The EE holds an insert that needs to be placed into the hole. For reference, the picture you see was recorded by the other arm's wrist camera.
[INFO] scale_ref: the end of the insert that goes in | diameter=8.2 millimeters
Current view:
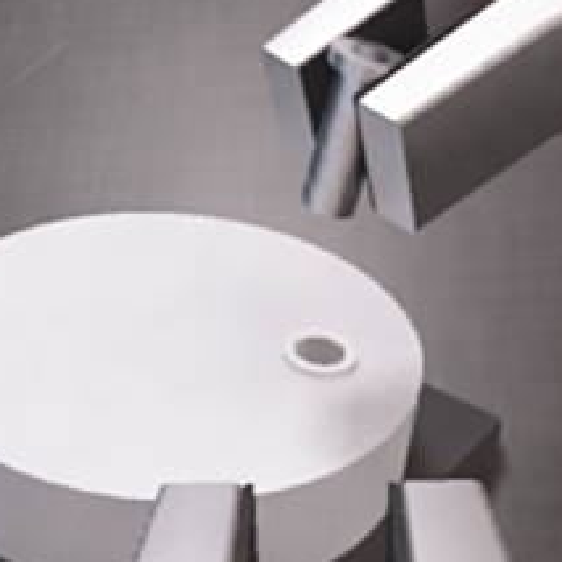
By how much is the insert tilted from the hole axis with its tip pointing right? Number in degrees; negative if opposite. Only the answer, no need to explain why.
-9
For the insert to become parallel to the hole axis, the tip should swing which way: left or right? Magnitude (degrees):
9° right
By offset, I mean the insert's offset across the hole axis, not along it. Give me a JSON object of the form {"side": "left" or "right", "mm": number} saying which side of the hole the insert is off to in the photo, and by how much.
{"side": "left", "mm": 1.6}
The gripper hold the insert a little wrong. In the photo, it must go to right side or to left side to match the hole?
Right side
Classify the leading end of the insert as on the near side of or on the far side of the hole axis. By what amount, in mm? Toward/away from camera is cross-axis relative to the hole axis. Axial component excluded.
2.1 mm to the near side
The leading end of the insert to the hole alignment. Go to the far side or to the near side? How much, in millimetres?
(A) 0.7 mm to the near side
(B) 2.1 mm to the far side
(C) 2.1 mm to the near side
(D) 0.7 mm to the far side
B
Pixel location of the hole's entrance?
(320, 349)
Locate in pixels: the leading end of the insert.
(327, 204)
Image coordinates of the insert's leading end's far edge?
(329, 193)
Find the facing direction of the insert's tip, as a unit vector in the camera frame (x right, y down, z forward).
[-0.28, 0.74, 0.62]
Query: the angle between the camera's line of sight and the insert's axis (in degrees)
67
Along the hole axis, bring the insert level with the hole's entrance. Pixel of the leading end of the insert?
(309, 355)
